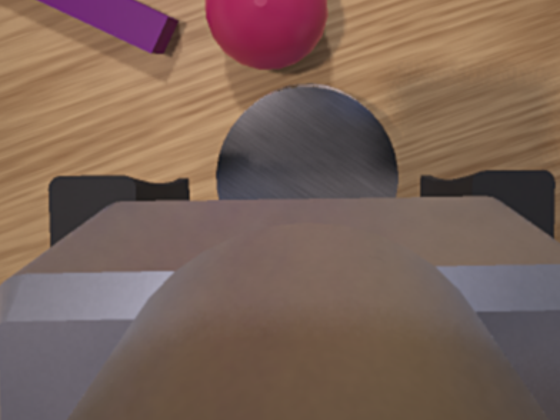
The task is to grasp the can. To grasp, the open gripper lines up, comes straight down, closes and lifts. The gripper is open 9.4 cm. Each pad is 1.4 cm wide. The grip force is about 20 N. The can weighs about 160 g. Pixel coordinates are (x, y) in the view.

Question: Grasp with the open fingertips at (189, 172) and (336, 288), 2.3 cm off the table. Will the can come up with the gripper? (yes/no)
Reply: no
